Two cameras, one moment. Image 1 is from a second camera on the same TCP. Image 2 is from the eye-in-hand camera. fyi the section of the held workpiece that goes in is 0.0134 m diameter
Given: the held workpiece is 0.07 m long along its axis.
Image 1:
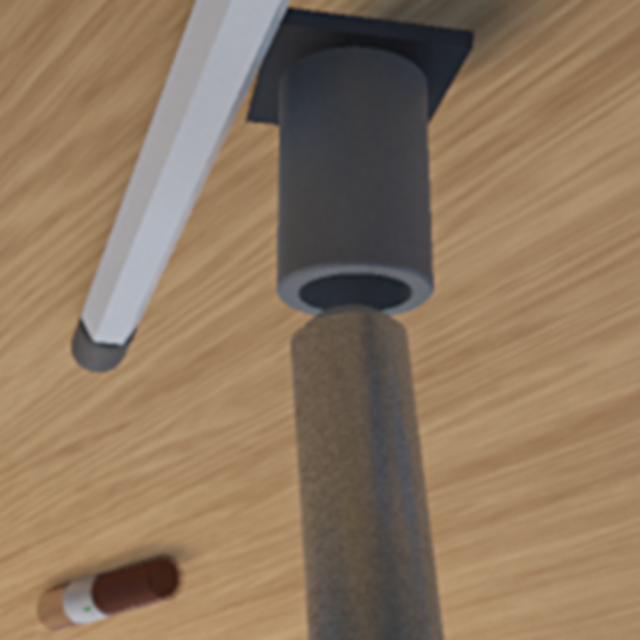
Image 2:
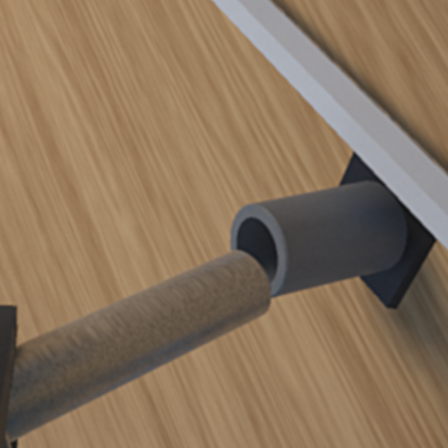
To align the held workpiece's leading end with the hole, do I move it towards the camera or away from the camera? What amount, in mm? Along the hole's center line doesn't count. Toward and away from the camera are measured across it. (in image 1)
Away, 9.7 mm

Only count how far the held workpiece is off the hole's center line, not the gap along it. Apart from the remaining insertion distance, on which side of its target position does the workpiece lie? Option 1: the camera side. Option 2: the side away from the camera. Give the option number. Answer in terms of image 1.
1

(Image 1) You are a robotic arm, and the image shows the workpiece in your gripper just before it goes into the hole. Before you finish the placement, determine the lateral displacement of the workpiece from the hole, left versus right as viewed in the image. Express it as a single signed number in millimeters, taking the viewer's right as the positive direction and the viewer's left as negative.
-1.0 mm

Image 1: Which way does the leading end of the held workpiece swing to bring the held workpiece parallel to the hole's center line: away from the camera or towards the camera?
Towards

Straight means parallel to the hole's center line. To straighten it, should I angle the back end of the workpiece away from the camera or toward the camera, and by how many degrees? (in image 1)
Away from the camera, 10.0 degrees
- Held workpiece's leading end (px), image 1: (347,326)
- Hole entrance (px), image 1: (355,294)
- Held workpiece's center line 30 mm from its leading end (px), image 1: (371,584)
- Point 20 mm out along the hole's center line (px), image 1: (357,453)
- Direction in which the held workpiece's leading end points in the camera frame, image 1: [-0.12, -0.84, 0.54]
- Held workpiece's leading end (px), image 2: (252,280)
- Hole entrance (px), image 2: (256,251)
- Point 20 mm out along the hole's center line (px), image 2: (169,271)
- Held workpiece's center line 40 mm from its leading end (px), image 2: (74,364)
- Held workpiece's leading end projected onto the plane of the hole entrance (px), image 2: (286,272)
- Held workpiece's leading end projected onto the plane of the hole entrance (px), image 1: (347,264)
